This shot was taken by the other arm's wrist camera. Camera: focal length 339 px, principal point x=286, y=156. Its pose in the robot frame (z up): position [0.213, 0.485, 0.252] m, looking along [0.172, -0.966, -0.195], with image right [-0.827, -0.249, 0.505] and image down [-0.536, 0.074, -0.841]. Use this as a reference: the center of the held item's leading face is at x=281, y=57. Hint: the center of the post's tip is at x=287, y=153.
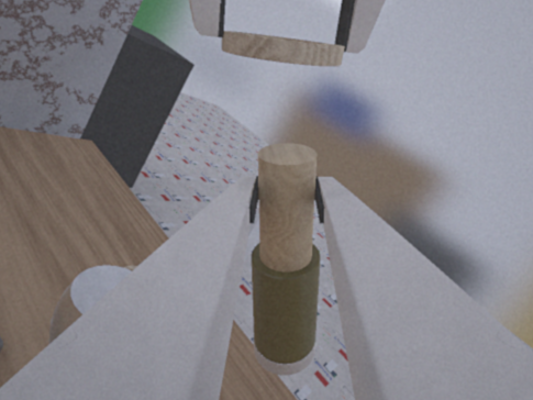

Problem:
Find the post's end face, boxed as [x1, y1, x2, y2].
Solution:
[257, 143, 316, 165]
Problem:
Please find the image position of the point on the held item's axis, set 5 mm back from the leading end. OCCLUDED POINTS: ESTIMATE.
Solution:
x=283, y=39
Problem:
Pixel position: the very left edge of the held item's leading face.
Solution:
x=222, y=49
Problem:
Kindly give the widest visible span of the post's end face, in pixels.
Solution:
59 px
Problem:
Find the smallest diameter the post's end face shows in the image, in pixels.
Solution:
22 px
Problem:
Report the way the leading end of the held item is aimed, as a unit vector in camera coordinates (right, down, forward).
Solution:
[-0.12, 0.93, 0.35]
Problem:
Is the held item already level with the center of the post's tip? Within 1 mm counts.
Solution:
No
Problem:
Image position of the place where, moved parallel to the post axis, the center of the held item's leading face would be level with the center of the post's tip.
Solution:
x=281, y=167
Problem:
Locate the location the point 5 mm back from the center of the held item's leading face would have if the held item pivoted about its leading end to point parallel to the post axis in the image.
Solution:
x=281, y=39
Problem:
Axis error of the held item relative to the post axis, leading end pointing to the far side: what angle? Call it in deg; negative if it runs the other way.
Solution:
-1.7
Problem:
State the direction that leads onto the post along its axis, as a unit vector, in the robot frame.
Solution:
[-0.42, -0.29, -0.86]
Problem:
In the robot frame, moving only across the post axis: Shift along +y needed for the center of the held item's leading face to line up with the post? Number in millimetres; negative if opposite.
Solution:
-12
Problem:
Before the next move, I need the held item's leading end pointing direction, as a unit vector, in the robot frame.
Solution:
[-0.34, -0.23, -0.91]
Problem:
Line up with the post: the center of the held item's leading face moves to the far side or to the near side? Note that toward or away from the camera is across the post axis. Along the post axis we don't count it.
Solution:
Far side
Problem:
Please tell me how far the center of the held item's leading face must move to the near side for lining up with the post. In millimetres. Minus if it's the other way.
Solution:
-13
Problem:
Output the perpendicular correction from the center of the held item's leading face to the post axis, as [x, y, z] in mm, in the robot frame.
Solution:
[2.8, -12.3, 2.8]
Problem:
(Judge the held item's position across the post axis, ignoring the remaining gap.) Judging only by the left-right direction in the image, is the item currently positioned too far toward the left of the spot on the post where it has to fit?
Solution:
Yes
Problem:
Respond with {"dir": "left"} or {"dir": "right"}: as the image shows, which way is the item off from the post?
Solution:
{"dir": "left"}
